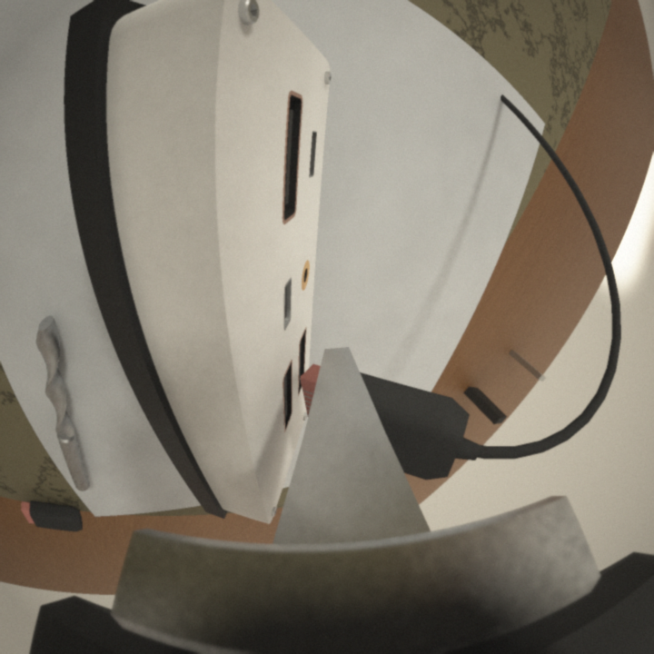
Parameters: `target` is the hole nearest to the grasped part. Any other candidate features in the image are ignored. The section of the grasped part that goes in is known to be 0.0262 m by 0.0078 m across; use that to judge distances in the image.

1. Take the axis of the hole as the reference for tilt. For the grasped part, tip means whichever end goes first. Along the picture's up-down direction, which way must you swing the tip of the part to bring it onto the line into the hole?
Downward
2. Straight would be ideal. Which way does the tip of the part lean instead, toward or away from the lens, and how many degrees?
Away from the lens, 20°
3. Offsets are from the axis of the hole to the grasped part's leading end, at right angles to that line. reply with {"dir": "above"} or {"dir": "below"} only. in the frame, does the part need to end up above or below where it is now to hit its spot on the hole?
{"dir": "below"}
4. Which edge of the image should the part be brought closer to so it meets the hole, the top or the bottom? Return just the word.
bottom
